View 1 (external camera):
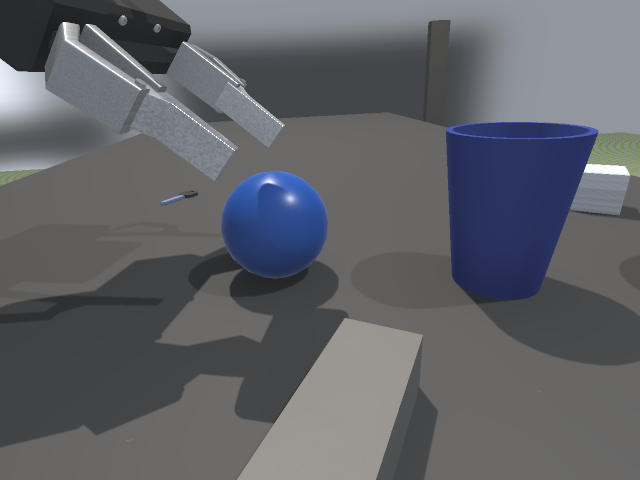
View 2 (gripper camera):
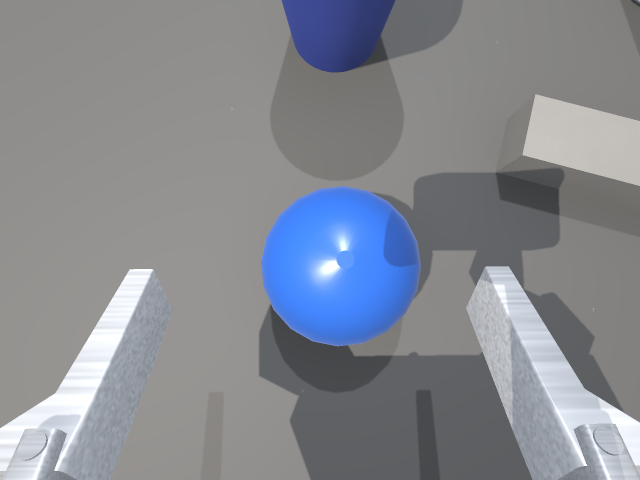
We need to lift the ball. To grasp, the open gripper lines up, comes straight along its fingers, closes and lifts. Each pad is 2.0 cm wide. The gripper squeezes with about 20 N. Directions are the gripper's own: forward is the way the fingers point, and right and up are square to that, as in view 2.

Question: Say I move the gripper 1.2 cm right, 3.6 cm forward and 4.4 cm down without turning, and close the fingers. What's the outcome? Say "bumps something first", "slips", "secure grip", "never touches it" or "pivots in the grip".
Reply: secure grip

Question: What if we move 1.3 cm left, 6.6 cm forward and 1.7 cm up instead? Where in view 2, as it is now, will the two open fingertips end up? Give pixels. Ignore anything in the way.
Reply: (172, 136) and (402, 135)

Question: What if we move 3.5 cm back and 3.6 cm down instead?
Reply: (164, 460) and (477, 458)
